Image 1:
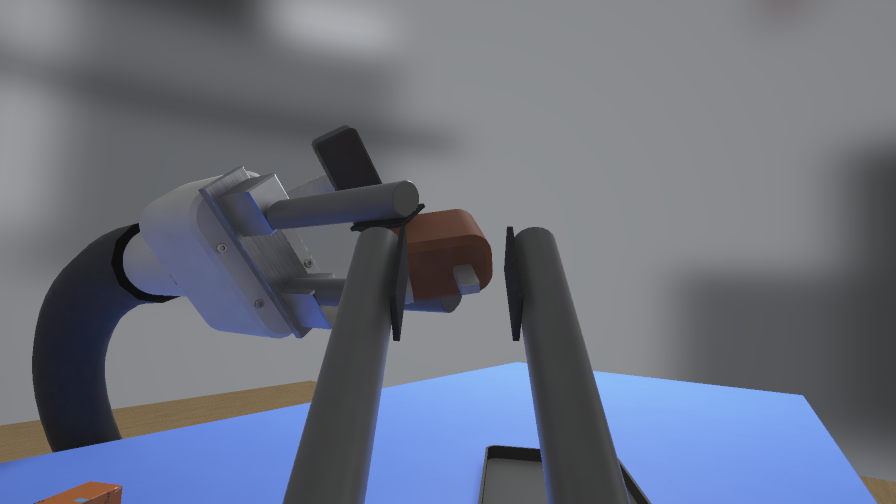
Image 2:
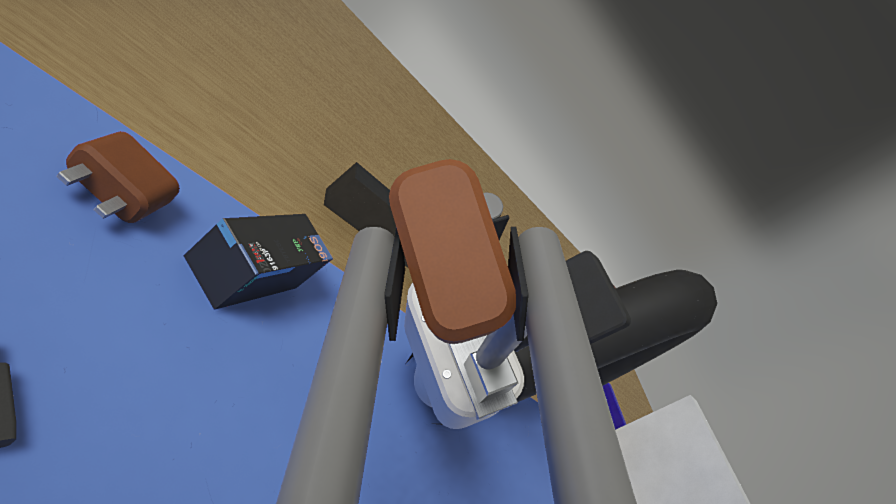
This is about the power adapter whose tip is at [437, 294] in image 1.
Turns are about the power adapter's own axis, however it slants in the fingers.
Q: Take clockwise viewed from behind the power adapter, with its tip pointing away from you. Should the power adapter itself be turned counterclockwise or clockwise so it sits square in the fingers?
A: clockwise
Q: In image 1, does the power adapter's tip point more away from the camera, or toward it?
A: toward
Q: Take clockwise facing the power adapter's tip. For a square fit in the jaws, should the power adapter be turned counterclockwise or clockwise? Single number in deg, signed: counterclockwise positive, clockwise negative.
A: 17
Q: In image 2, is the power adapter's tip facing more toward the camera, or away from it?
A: away
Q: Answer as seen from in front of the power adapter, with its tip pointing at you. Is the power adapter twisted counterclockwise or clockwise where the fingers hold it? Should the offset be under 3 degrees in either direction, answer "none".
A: clockwise
